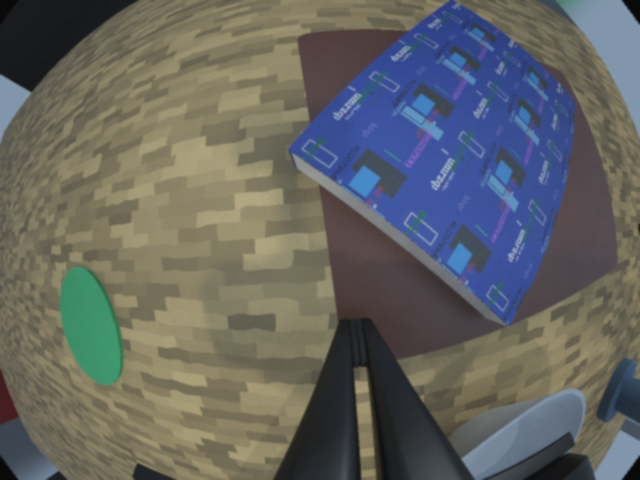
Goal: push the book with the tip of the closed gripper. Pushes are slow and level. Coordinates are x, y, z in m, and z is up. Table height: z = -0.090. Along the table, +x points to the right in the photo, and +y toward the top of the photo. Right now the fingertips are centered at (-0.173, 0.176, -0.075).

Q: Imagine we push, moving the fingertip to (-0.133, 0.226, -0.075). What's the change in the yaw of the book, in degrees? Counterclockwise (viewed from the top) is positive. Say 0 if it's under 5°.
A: 0

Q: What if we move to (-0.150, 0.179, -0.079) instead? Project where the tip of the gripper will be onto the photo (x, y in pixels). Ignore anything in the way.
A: (400, 312)

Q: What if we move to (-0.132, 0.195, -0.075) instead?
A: (440, 277)
